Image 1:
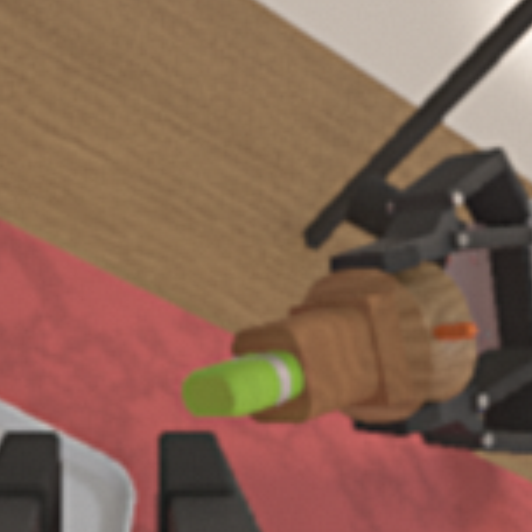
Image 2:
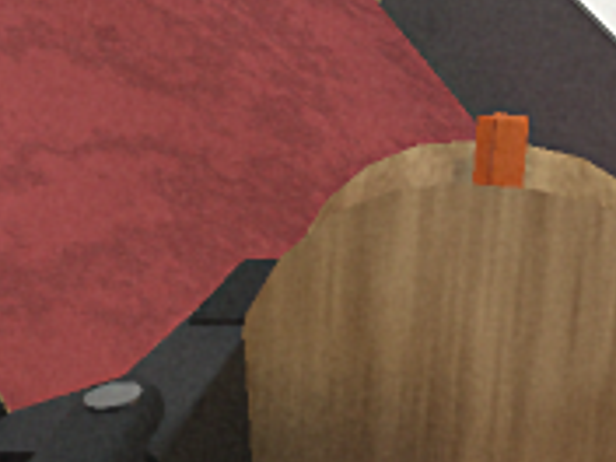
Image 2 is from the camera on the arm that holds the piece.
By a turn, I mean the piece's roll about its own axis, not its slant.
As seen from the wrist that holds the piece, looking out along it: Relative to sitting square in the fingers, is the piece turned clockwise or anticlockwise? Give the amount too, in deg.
5° clockwise
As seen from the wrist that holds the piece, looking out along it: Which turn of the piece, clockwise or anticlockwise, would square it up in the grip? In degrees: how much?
5° anticlockwise
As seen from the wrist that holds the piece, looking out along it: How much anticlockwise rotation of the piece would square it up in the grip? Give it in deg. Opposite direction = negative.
5
